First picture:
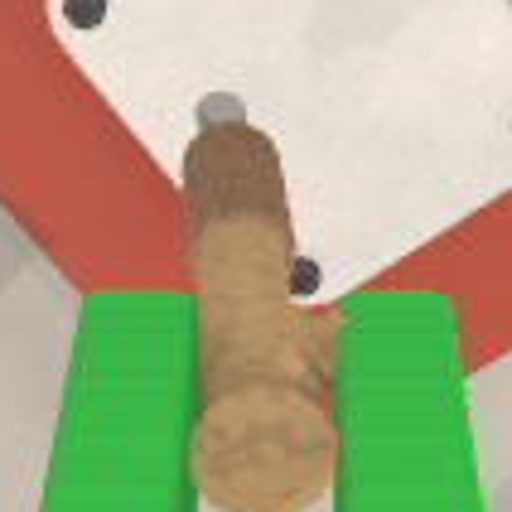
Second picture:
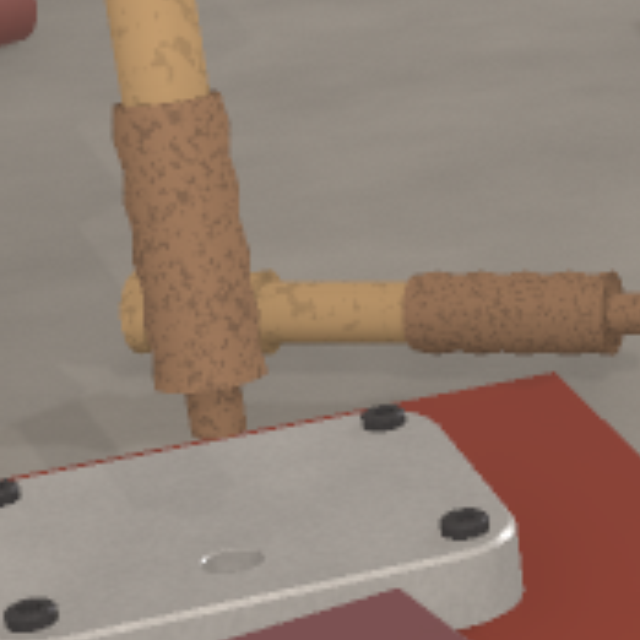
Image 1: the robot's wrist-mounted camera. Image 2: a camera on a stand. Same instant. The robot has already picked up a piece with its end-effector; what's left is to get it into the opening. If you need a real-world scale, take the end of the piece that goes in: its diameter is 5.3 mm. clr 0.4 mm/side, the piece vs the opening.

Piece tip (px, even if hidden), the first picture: (229, 154)
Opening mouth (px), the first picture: (221, 116)
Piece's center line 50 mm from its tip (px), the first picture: (250, 338)
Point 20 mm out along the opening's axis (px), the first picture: (207, 182)
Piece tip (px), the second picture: (219, 432)
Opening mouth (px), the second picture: (232, 560)
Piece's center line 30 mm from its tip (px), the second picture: (169, 120)
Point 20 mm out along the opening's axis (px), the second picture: (201, 366)
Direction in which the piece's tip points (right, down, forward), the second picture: [0.11, 0.96, 0.25]
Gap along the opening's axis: 12.6 mm
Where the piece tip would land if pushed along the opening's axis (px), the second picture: (238, 552)
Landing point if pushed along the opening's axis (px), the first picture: (237, 114)
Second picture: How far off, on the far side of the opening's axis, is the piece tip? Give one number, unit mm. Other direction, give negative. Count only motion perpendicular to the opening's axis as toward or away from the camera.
1.8
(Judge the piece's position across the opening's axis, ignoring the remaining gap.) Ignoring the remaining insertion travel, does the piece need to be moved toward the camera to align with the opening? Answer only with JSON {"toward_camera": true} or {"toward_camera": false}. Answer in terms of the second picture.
{"toward_camera": true}
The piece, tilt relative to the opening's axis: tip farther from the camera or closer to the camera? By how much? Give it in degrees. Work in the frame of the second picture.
Closer, 7°
